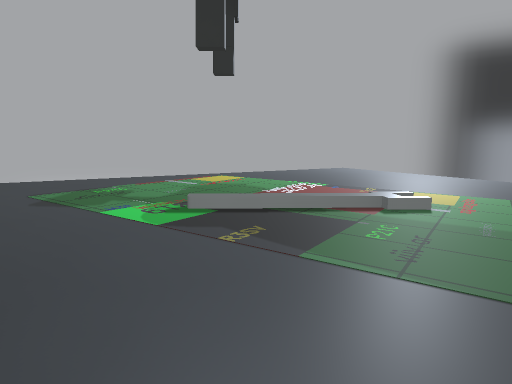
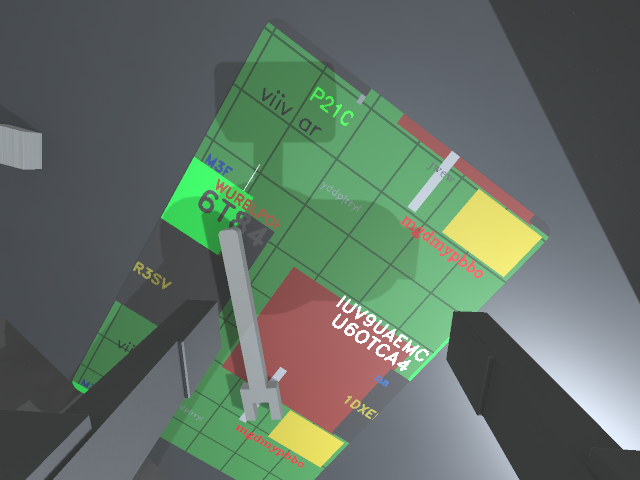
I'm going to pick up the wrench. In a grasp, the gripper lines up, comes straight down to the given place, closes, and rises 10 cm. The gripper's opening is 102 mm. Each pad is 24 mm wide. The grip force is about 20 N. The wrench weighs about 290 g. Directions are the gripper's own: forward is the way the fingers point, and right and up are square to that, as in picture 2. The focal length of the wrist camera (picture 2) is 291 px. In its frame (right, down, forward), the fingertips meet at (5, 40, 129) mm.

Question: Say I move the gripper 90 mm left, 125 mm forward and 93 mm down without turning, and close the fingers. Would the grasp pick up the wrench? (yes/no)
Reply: yes
